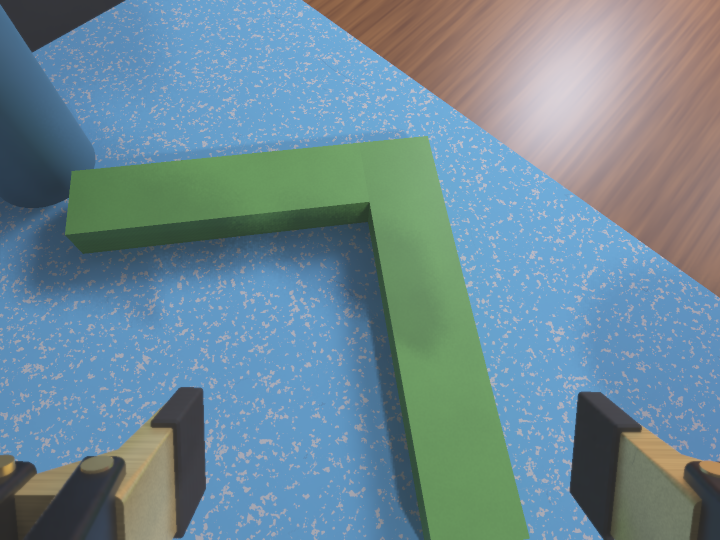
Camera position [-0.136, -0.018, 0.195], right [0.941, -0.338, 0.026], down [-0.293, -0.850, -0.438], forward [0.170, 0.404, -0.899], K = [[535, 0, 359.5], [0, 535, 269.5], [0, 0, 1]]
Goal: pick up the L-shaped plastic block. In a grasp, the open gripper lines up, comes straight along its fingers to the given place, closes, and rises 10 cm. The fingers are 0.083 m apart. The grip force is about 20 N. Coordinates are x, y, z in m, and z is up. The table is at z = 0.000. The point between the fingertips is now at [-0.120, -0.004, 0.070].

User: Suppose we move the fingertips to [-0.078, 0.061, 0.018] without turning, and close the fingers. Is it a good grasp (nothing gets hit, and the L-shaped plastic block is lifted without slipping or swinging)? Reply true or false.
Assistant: true

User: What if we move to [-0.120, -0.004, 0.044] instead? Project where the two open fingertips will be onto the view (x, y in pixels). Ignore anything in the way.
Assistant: [227, 454] and [536, 456]

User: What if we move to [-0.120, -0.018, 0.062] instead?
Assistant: [227, 503] and [588, 506]

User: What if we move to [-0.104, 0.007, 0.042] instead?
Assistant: [275, 394] and [564, 397]
